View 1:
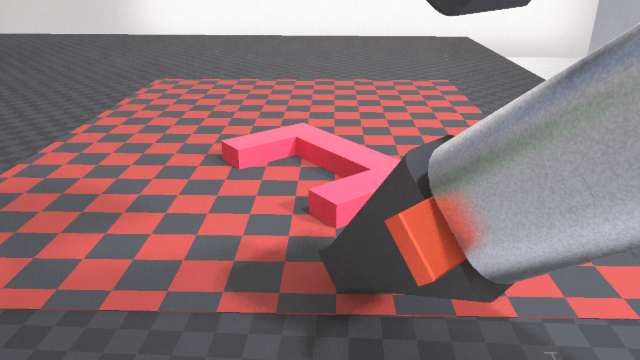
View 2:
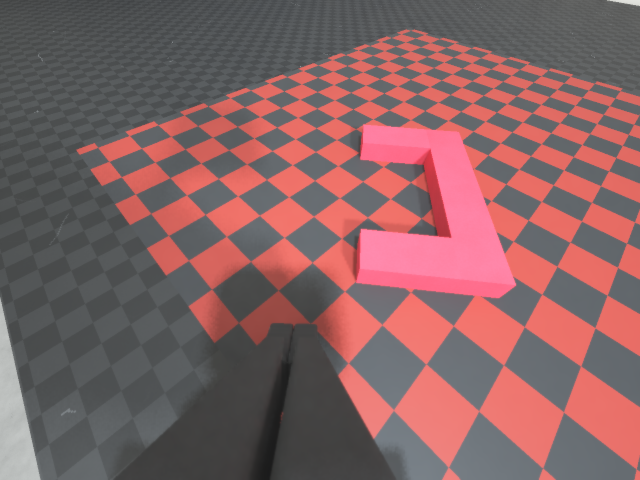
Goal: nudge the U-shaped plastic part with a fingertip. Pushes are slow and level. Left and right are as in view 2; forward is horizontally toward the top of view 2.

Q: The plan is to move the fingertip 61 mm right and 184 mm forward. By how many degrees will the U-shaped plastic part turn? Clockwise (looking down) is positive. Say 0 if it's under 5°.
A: 25

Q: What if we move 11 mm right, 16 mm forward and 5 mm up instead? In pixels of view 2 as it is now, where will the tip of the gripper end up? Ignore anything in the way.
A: [322, 302]

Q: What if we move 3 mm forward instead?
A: [294, 337]

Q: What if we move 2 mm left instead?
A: [288, 344]

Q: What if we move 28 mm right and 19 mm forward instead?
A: [358, 301]
